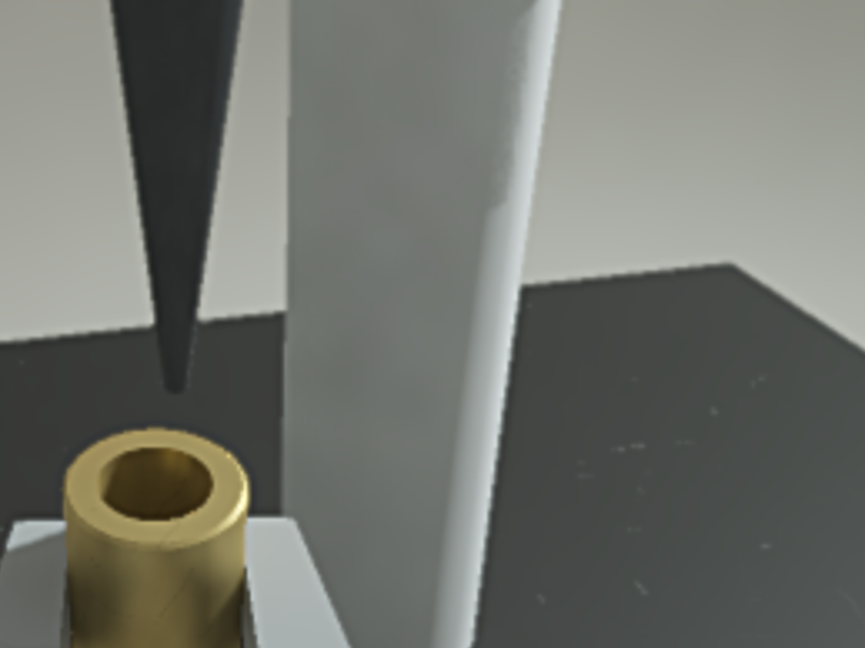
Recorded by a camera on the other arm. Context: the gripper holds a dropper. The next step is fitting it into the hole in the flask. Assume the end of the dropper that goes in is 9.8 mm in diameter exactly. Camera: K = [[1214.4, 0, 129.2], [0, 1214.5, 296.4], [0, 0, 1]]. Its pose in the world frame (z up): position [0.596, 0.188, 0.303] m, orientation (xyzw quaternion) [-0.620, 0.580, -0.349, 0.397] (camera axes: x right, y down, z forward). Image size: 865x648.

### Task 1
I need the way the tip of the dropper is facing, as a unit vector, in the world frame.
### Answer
[0.08, 0.02, -1.00]
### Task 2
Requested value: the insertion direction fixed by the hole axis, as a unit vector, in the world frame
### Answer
[0.08, 0.02, -1.00]
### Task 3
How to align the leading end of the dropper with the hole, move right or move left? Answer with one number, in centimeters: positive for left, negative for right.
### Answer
0.2
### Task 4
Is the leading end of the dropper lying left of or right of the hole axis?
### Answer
Right
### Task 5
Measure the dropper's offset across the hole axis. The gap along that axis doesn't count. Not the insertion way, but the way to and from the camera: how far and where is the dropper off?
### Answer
4 mm too close to the camera
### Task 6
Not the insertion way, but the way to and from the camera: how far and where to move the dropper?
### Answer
4 mm farther from the camera
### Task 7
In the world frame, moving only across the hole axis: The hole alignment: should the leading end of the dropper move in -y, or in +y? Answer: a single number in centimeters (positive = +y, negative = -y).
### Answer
0.2
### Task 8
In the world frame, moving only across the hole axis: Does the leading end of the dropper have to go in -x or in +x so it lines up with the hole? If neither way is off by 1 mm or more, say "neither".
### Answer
+x
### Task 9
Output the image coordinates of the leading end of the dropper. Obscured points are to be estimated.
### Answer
(175, 386)
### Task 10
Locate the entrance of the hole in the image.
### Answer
(154, 482)
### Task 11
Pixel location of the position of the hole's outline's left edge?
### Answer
(96, 482)
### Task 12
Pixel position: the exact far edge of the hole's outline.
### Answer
(155, 446)
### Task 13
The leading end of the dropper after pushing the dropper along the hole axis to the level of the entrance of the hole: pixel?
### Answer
(175, 515)
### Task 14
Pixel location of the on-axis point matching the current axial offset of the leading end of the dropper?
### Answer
(153, 355)
